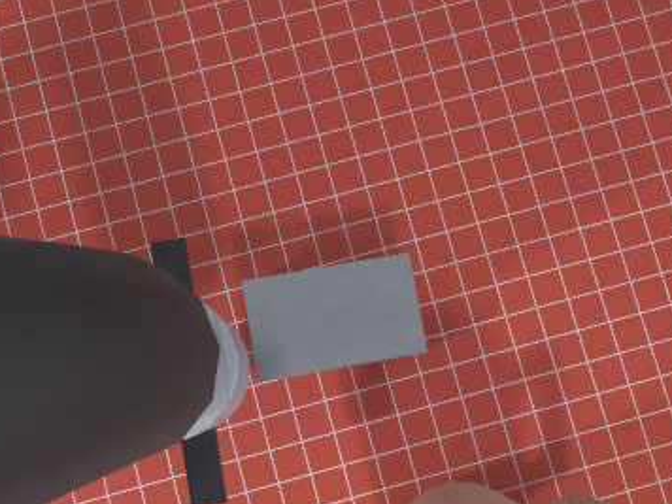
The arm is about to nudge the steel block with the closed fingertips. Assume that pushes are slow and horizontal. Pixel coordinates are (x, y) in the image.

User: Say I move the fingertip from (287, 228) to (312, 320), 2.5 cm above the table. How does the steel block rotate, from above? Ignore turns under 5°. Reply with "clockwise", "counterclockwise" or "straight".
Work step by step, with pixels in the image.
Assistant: In the image, it goes mostly down.
The center of mass is at (333, 319).
The push's line passes left of the center of mass.
Pushing down, left of the center of mass, turns it counterclockwise.
Answer: counterclockwise
